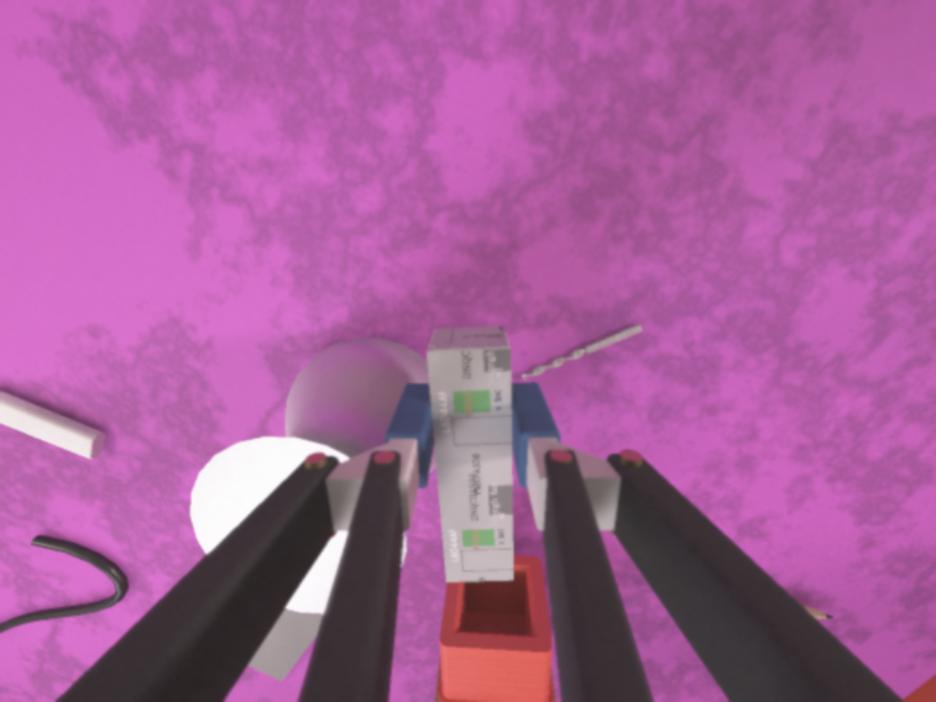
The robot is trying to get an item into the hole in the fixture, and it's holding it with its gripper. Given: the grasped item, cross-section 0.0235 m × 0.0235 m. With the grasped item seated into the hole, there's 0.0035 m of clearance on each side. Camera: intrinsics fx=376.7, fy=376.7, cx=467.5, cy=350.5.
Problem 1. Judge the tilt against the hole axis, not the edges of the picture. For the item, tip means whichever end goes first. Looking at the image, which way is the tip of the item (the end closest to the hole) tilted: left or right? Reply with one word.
right
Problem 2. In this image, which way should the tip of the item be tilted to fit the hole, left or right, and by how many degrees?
Left, 2 degrees
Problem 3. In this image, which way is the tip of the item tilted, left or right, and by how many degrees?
Right, 2 degrees
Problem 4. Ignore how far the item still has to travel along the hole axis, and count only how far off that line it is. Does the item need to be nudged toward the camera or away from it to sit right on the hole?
Away from it
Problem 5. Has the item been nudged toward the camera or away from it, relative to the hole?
Toward it
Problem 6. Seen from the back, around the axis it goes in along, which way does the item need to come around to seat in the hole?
Clockwise
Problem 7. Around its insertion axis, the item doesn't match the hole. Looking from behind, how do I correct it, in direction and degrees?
Clockwise by 4°
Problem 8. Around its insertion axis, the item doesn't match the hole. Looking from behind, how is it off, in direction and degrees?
Counter-clockwise by 4°
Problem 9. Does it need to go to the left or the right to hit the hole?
right
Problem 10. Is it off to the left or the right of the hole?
left
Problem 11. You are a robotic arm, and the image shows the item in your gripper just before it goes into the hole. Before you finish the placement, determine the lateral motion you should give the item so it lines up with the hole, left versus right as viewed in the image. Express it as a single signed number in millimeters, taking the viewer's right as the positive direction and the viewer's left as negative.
+6.7 mm
